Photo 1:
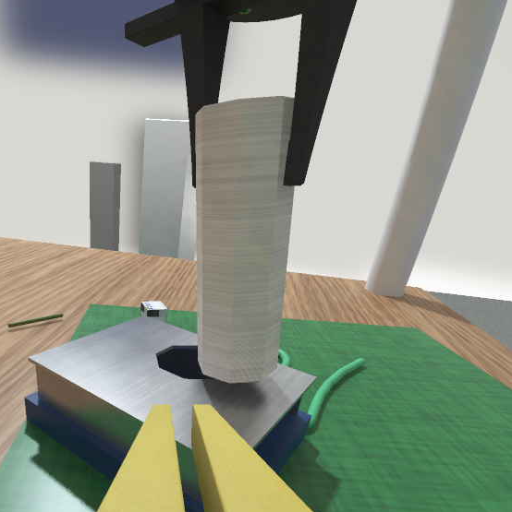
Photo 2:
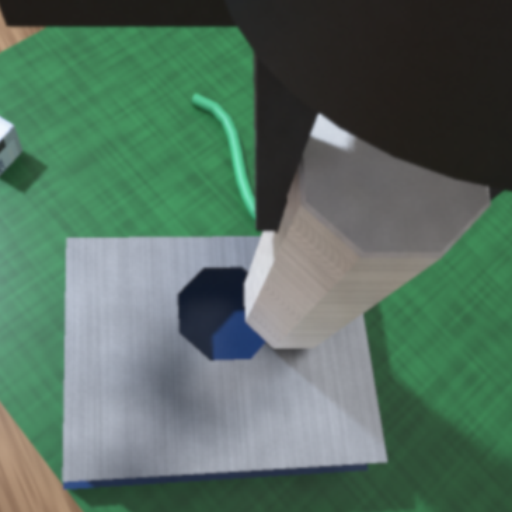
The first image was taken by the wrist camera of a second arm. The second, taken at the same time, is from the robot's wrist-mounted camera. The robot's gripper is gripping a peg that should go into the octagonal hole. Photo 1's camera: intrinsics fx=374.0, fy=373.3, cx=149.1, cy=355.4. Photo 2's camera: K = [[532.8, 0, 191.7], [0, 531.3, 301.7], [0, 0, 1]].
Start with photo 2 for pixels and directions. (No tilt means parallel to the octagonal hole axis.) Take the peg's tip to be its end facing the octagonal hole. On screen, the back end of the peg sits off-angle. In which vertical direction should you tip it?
Up

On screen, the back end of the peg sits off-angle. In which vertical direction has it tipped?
Down

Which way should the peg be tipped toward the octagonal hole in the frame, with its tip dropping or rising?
dropping

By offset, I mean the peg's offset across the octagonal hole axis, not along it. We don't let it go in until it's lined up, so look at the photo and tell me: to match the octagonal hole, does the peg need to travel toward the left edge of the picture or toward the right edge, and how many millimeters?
Toward the left edge, 25.4 mm

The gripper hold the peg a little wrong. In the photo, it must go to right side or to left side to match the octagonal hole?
Left side

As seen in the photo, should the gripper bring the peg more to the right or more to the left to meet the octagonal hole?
It should bring it more to the left.

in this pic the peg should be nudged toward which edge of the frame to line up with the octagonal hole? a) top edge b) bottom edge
b

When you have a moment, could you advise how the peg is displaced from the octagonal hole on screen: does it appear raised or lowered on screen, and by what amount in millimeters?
Raised, 2.5 mm

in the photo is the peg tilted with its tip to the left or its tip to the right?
right
